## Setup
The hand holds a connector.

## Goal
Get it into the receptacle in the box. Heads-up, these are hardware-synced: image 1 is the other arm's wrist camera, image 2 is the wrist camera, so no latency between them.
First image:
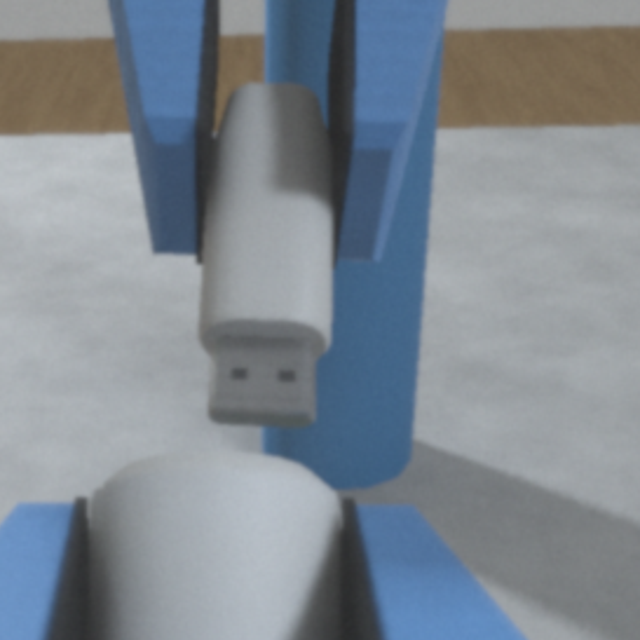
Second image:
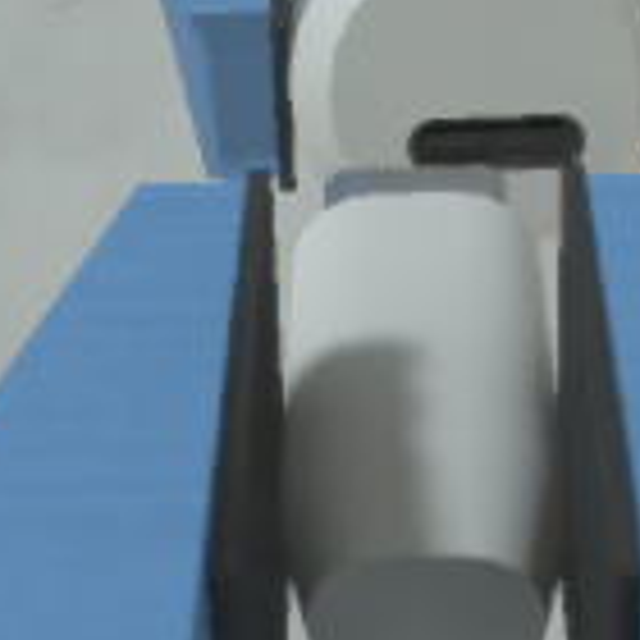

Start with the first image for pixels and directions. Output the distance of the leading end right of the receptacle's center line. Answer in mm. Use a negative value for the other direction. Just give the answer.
4.2
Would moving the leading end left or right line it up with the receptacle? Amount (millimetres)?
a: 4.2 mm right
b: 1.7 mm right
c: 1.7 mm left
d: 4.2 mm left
d
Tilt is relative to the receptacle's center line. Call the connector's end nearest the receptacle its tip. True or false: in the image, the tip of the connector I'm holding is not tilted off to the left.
False
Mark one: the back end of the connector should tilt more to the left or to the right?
left
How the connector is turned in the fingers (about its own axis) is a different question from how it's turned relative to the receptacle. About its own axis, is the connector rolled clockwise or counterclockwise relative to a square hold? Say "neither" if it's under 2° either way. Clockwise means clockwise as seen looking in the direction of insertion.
neither
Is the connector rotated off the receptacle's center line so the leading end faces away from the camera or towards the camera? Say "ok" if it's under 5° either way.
Towards
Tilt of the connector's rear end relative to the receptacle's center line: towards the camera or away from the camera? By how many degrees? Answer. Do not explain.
Away, 10°
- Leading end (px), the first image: (260, 420)
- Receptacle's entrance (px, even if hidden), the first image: (206, 491)
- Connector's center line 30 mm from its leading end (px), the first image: (272, 124)
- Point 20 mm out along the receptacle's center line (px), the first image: (207, 255)
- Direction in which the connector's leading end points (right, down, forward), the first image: [-0.09, 0.88, -0.47]
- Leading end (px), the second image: (415, 188)
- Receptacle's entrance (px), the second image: (496, 144)
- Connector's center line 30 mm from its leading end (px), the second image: (424, 587)
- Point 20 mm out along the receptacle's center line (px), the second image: (538, 288)
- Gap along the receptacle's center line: 5.9 mm
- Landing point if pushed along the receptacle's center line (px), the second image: (408, 151)
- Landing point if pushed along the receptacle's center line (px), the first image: (261, 492)
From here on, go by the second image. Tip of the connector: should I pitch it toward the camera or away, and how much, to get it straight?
Away, 9°
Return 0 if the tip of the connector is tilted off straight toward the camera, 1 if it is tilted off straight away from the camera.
0
